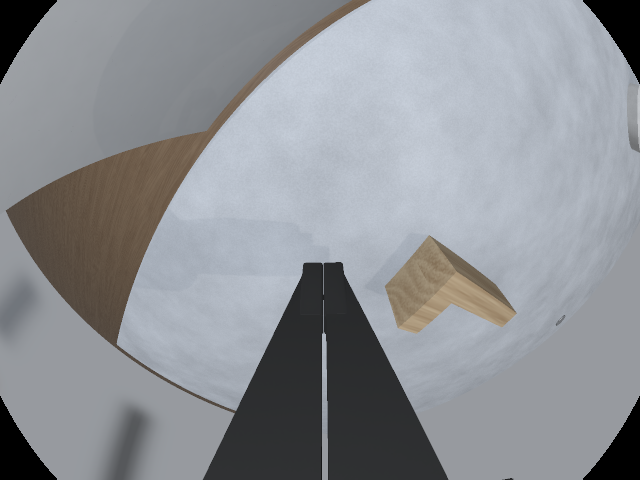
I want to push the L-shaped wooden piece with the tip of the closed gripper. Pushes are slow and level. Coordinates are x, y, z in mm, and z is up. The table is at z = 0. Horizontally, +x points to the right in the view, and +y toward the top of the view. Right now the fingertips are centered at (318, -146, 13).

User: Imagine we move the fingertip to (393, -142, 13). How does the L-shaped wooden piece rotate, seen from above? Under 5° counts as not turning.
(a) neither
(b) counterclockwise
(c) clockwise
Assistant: c
